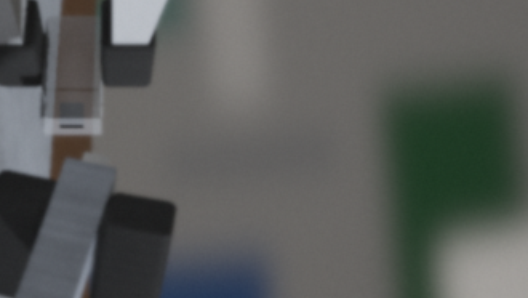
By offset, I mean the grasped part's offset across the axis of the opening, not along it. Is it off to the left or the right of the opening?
right
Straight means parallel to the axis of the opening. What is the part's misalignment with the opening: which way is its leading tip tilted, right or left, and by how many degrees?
Right, 13 degrees
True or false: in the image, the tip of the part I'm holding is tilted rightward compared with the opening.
True
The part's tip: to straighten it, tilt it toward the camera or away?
Toward, by 28°.
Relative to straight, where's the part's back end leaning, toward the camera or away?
It's leaning toward the camera.
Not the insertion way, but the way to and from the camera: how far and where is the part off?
18.3 mm too close to the camera
